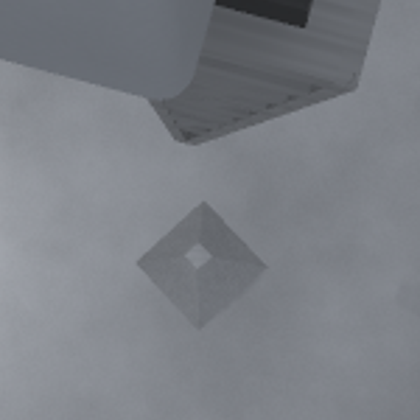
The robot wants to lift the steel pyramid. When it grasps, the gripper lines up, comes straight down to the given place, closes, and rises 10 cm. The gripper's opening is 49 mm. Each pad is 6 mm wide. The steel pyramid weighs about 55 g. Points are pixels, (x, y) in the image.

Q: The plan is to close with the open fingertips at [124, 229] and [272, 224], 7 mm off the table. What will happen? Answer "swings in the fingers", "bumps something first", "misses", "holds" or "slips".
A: slips
